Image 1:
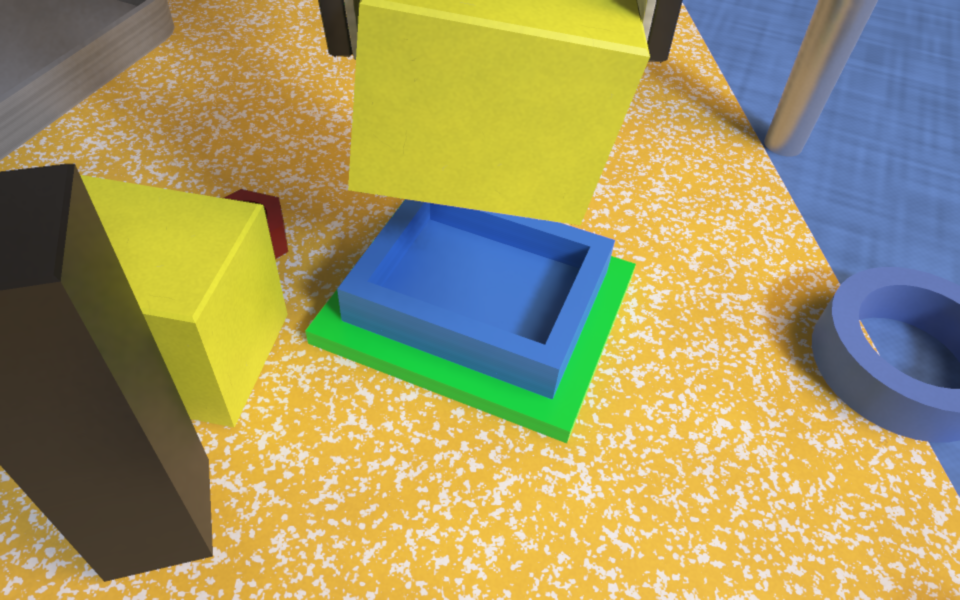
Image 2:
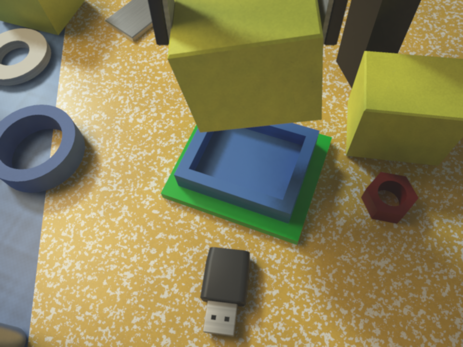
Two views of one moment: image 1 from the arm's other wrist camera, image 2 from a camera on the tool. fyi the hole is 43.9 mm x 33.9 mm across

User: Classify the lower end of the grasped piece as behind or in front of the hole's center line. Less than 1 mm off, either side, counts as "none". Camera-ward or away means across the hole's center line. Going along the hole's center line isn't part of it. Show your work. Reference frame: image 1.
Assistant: Image 1: lower end at (469, 152), hole at (482, 263)
Image 2: lower end at (258, 91), hole at (248, 152)
Let g be the gap along the axis, d the offset away from image 1's camera, and s the offset to the right in image 1
s ≈ -4.5 mm
In image 1 it looks 21.6 mm out along the axis: 0.7 g + 0.72 d + 0.01 s = 21.6
In image 2 it looks 22.5 mm out along the axis: 0.51 g - 0.86 d + 0.03 s = 22.5
Solving: g = 36.0 mm, d = -5.0 mm
=> In front
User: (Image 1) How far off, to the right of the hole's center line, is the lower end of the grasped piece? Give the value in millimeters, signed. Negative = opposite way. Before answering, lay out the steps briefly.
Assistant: Lower end at (469, 152), hole at (482, 263)
Gap along the axis ≈ 36.1 mm
Pushed straight in, it lands at (462, 277)
Its miss has a component of 18.9 px to the left
Scale that way ≈ 4.22 px/mm
Offset = 18.9 / 4.22 = 4.5 mm
=> -4.5
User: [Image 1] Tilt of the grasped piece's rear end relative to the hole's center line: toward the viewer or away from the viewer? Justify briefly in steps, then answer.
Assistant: Lower end at (469, 152)
30 mm back along its center line: (499, 13)
If it were straight, that would be at (476, 7)
The difference has a component of 3.0 px toward the viewer
At about 2.94 px/mm, that's 3.0 / 2.94 = 1.0 mm
Its rear end leans asin(1.0 / 30) = 2° that way, so its lower end points away from the viewer
=> Toward
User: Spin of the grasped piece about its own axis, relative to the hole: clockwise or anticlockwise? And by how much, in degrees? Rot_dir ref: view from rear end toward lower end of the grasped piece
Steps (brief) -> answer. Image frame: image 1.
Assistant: Across its lower end, its midline runs from (363, 135) to (570, 169)
Matched to the hole, that would run from (375, 112) to (565, 193)
So it's rolled about 22° anticlockwise
=> Anticlockwise, 22°
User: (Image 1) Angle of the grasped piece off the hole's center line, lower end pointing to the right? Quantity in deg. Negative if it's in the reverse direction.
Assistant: -8
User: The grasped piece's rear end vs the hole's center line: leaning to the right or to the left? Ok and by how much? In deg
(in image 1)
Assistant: Right, 8°
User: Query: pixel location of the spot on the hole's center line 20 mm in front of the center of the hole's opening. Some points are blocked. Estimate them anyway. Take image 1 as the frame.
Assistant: (487, 199)
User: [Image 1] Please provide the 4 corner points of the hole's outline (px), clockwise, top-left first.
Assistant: (429, 194), (590, 246), (545, 345), (367, 281)
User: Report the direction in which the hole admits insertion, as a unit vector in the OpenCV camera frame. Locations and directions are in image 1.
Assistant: [-0.05, 0.66, 0.75]
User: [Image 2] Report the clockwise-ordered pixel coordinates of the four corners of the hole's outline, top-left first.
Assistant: (217, 110), (306, 136), (282, 199), (188, 168)
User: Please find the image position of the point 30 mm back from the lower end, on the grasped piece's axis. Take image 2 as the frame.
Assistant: (246, 27)
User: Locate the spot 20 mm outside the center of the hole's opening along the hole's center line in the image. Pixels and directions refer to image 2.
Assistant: (247, 127)
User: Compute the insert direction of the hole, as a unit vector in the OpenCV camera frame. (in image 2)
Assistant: [0.05, 0.46, 0.89]
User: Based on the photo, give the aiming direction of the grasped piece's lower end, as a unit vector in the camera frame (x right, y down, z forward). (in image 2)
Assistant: [0.18, 0.48, 0.86]
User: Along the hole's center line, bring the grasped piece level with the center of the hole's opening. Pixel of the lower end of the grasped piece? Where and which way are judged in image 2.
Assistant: (258, 142)
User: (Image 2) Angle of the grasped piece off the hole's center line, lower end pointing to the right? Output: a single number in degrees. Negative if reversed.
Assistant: 8
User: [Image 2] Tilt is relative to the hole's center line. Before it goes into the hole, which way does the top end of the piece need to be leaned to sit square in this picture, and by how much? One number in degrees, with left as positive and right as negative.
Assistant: -8°
